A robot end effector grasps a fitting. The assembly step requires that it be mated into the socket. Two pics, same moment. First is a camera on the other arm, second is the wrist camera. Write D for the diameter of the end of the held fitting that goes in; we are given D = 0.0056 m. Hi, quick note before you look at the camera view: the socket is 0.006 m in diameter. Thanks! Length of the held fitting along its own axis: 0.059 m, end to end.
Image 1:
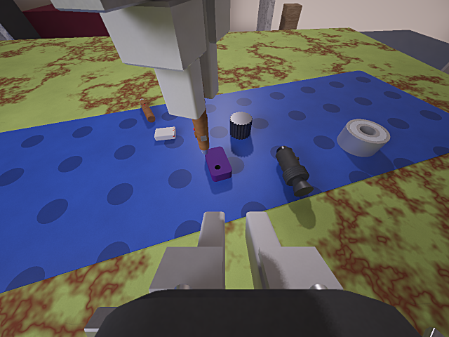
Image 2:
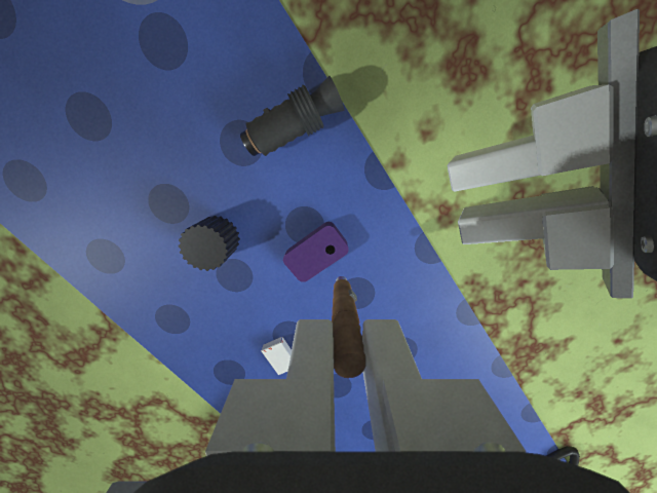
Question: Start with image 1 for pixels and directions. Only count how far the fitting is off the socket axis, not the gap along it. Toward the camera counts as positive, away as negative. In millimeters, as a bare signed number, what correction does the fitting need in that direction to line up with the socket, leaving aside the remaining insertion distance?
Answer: -1.5
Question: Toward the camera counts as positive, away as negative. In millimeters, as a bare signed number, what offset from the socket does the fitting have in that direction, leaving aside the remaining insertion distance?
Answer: 1.5
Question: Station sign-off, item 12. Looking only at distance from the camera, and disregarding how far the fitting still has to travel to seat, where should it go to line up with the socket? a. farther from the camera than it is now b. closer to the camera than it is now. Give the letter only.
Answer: a
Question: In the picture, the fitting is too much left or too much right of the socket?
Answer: Too much left
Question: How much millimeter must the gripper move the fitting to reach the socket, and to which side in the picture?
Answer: 9.7 mm to the right
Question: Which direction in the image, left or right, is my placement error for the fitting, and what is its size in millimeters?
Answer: Left, 9.7 mm
